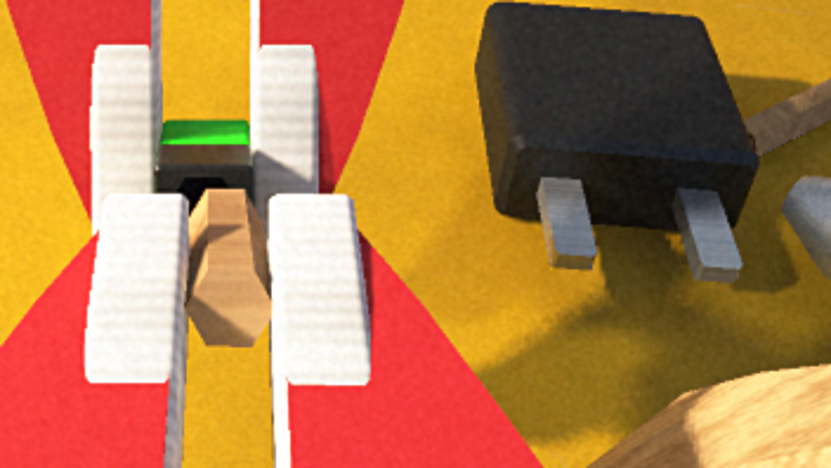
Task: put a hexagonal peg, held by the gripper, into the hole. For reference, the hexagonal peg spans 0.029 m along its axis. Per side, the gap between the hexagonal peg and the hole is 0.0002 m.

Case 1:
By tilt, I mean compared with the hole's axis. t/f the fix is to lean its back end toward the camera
false
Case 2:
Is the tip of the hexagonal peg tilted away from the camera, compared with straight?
Yes
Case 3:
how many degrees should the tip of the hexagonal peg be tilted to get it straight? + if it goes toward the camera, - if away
+2°
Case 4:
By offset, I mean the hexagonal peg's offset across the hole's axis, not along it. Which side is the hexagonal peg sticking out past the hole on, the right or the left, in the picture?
right
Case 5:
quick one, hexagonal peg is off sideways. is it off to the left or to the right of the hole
to the right
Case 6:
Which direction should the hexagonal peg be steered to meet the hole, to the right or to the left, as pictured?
It should be steered to the left.
